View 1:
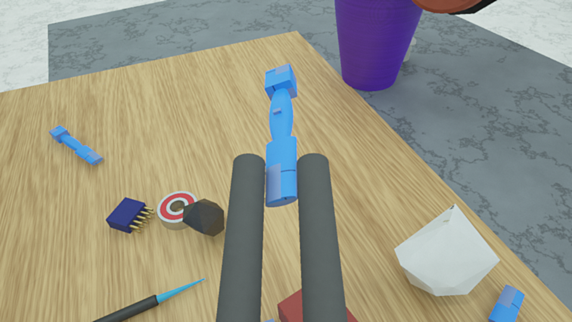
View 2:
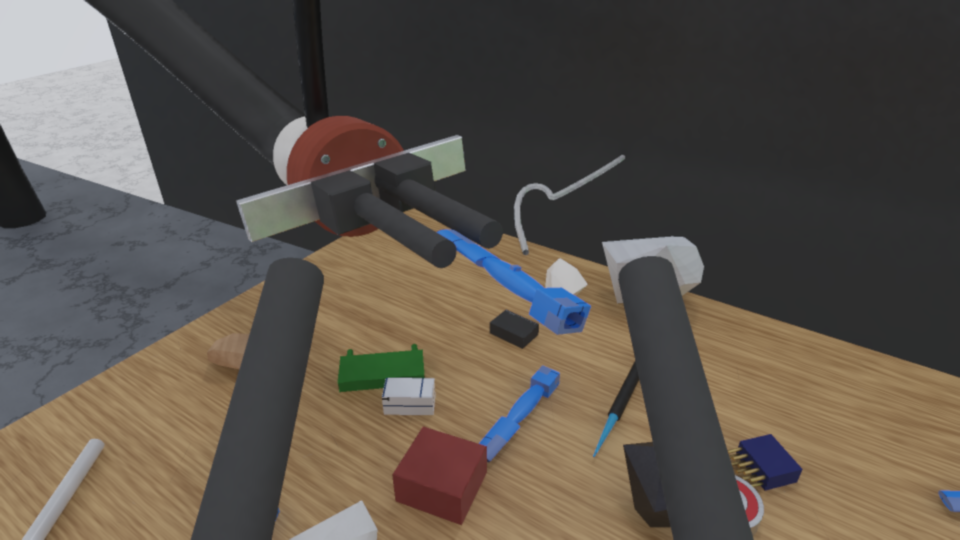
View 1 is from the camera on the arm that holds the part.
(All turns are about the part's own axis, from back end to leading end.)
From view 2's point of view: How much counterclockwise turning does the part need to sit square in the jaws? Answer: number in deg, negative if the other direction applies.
22.1
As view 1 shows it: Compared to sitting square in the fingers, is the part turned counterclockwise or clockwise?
counterclockwise
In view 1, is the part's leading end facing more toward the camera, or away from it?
away
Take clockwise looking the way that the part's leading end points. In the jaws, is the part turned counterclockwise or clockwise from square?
counterclockwise
